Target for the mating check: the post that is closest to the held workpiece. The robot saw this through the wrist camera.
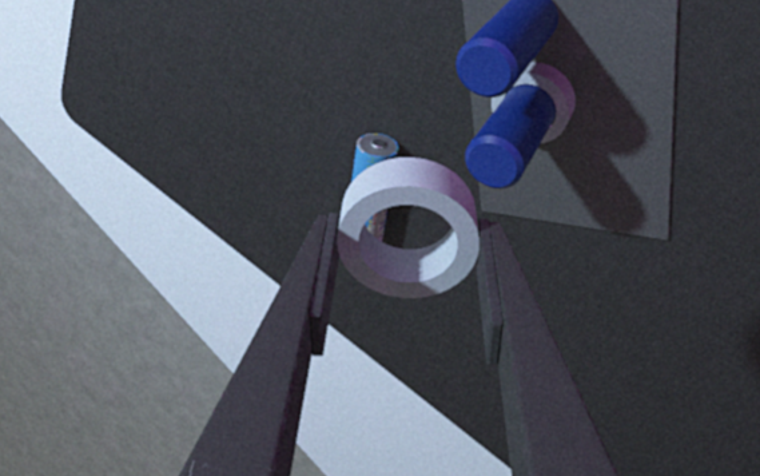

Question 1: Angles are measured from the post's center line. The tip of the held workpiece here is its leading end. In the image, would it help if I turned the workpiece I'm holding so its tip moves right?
Yes

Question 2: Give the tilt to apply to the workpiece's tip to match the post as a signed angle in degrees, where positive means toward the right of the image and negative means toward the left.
+24°

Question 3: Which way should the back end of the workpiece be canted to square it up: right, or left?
It should be canted left.

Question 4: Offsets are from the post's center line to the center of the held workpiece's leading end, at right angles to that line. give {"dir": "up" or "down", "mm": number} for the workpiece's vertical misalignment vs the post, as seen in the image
{"dir": "down", "mm": 4}

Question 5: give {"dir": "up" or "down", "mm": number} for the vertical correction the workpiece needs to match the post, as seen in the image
{"dir": "up", "mm": 4}

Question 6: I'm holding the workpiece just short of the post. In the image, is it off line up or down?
down

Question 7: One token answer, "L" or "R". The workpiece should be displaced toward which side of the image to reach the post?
L

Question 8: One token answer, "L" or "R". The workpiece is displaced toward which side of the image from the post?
R
